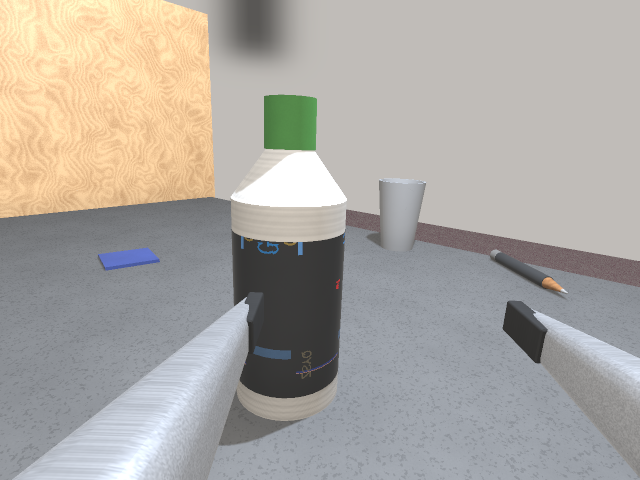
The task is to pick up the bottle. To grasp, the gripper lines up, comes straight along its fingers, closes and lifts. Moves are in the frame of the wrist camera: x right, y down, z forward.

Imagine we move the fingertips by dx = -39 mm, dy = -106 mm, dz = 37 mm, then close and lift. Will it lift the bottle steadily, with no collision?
No.
